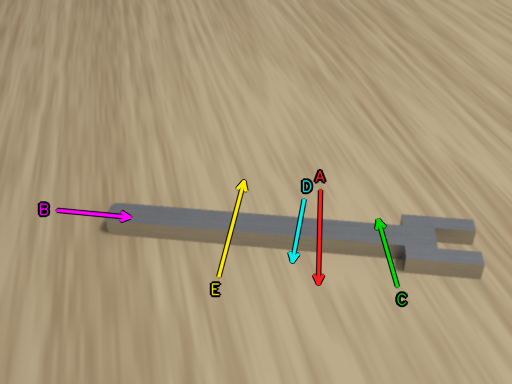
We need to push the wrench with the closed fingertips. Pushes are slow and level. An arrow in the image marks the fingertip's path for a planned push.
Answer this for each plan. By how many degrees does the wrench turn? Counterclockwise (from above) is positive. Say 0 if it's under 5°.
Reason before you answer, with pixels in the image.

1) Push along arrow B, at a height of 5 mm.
Center of mass: [304, 234]
Path: [57, 210] to [129, 217]
The line of the push goes through the center of mass.
That leaves almost no lever to turn it.
Answer: 0
